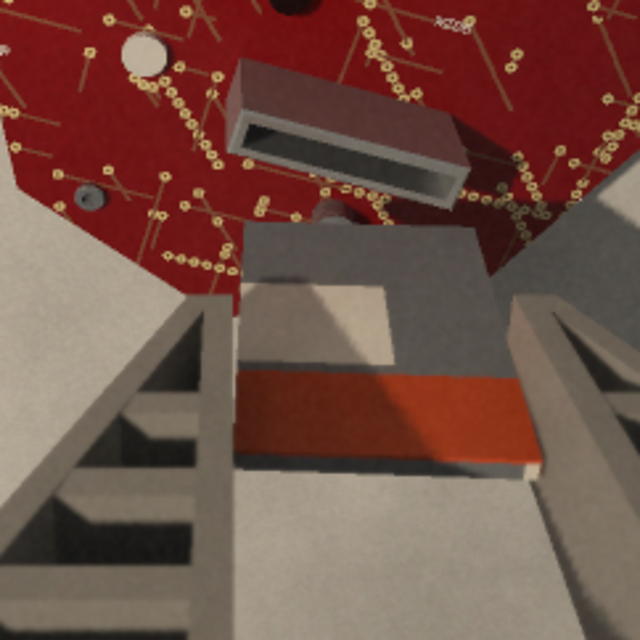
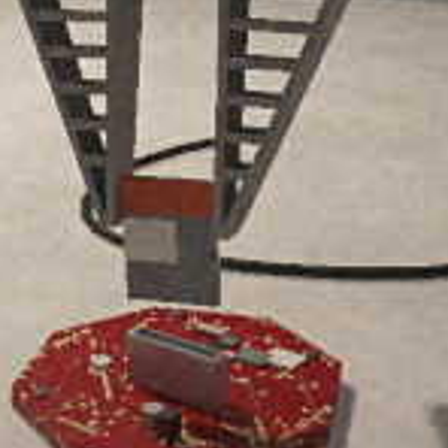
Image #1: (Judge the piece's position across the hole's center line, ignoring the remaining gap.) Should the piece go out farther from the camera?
No
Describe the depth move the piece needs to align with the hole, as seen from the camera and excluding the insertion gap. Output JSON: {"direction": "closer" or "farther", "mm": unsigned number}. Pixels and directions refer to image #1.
{"direction": "closer", "mm": 1}
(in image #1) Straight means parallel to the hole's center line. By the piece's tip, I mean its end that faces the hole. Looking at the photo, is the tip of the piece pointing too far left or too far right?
It's pointing too far right.
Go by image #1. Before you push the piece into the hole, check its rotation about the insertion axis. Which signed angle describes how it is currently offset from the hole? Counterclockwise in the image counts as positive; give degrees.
+16.6°
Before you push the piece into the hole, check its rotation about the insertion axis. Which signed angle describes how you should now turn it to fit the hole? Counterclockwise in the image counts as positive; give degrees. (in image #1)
-16.6°
